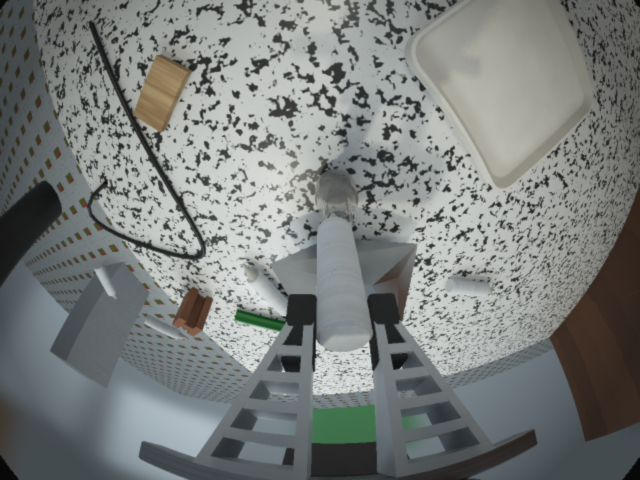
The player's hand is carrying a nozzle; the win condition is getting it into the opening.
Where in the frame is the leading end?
(332, 214)

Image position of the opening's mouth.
(338, 220)

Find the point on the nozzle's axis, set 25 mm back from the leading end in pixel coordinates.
(335, 240)

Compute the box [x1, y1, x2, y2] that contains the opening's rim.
[326, 210, 349, 229]

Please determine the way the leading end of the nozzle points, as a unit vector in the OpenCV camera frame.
[-0.01, -0.53, 0.85]

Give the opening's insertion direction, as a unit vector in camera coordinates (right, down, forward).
[0.01, -0.61, 0.79]

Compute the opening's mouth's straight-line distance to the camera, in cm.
14.0 cm

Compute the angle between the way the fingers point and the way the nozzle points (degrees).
6

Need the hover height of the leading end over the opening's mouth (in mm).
4

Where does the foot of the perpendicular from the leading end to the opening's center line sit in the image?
(338, 225)

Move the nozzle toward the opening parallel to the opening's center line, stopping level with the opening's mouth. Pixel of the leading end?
(332, 210)

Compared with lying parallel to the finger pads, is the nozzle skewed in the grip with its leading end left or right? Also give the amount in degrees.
1° left

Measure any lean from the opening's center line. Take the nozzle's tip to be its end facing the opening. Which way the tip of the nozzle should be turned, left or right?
It should be turned to the right.

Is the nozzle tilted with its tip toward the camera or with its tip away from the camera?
It's tilted 5° with its tip away from the camera.

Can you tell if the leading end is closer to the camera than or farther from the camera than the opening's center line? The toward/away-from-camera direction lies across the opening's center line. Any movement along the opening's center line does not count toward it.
Closer

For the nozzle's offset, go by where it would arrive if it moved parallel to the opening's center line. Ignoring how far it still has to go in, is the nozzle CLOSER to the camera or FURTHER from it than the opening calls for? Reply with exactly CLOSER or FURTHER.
CLOSER
